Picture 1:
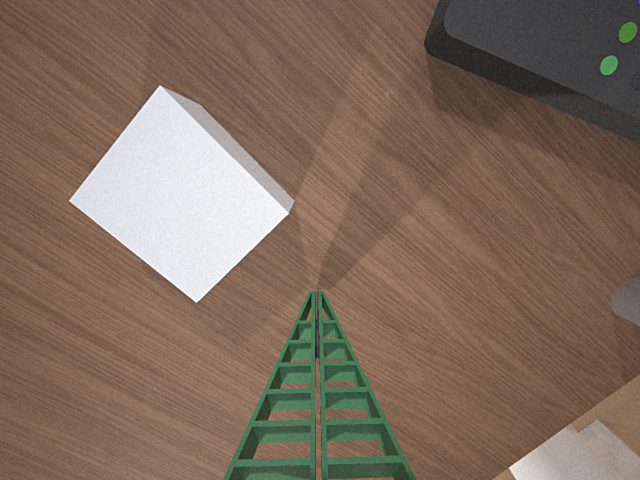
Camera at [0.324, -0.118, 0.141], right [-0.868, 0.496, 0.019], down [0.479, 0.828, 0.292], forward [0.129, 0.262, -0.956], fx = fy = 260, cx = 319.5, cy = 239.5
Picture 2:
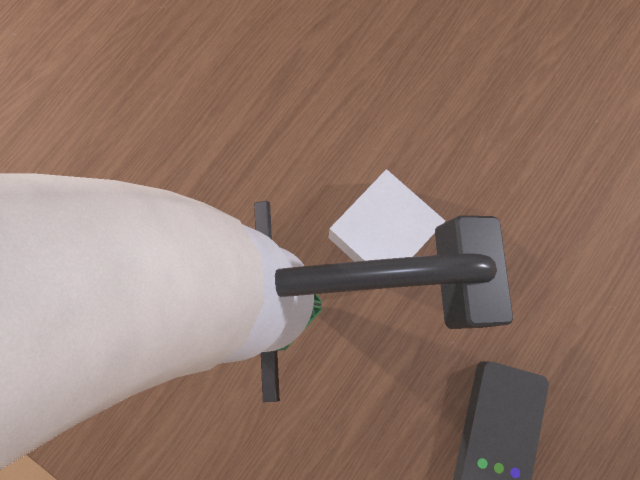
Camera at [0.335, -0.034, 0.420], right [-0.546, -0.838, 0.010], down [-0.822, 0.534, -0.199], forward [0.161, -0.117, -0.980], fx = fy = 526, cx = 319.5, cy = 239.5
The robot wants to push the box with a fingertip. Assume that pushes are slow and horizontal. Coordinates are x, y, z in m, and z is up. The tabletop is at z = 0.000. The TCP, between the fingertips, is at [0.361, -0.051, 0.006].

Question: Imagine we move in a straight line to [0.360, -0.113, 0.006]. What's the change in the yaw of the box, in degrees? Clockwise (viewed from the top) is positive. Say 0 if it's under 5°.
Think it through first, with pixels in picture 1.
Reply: The push goes from [316, 297] to [259, 204].
In picture 1, it goes mostly up.
The center of mass is at [198, 200]. Projected to the push's height, it's at [208, 197].
The push's line passes right of the center of mass.
Pushing up, right of the center of mass, turns it counterclockwise.
Answer: -9
